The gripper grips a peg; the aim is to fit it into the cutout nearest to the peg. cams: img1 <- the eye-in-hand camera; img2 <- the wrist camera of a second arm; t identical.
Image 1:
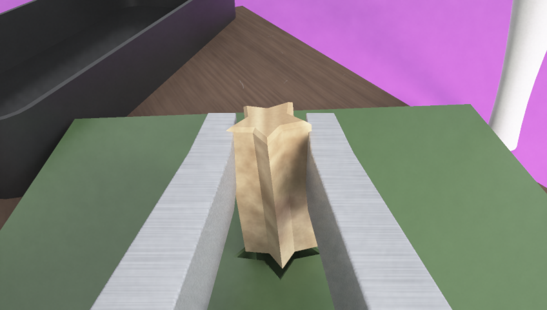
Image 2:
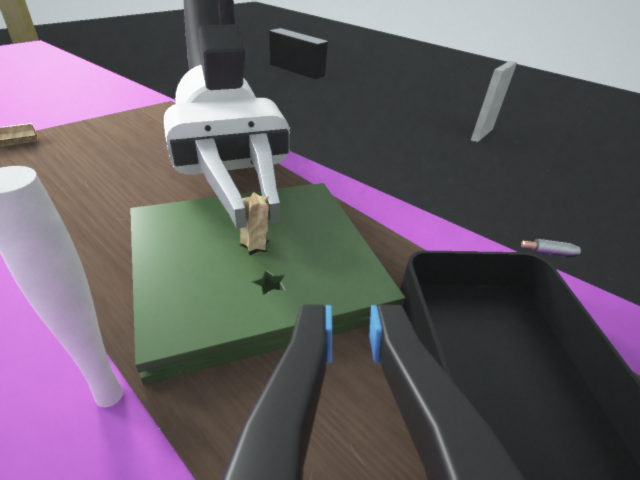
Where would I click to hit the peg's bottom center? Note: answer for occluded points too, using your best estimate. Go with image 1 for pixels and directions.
(281, 242)

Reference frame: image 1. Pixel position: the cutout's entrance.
(277, 244)

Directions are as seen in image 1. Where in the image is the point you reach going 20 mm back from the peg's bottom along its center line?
(274, 180)

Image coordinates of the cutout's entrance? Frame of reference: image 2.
(255, 245)

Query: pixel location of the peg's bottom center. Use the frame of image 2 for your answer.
(254, 244)

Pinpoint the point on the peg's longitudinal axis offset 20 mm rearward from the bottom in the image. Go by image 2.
(255, 221)

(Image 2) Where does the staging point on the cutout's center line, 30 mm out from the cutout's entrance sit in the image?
(254, 209)

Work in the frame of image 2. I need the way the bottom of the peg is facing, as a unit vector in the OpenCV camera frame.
[-0.14, 0.79, 0.60]

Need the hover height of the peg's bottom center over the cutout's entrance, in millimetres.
0.7

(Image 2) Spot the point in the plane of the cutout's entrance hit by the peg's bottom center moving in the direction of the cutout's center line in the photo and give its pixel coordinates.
(254, 245)

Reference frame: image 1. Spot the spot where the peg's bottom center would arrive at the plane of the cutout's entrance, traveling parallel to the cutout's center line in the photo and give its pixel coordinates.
(282, 244)

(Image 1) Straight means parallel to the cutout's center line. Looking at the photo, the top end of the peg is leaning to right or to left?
left

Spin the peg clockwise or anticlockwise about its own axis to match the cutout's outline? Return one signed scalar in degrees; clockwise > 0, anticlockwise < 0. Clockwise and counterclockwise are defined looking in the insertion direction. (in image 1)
-2

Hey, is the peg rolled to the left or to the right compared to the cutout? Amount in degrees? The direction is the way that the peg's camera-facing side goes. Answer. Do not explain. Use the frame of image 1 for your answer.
2° left

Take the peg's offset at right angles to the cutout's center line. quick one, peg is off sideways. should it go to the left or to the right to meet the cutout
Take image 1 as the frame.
to the left

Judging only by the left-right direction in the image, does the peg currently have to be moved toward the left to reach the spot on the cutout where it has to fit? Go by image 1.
Yes

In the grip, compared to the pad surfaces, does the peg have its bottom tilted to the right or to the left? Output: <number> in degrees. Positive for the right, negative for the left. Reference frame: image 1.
6
